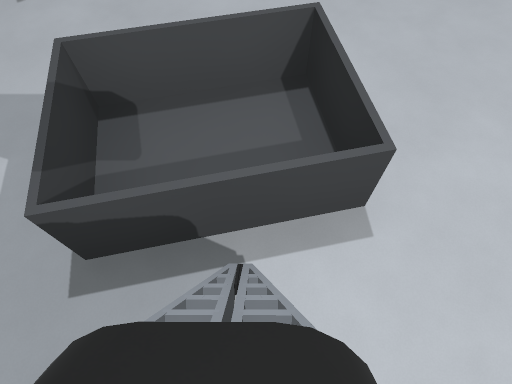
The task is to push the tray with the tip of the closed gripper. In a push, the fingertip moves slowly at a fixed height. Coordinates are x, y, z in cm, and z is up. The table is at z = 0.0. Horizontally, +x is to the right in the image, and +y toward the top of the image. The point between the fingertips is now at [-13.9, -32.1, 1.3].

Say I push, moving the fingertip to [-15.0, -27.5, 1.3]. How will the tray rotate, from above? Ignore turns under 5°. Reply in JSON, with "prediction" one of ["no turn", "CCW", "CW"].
{"prediction": "no turn"}
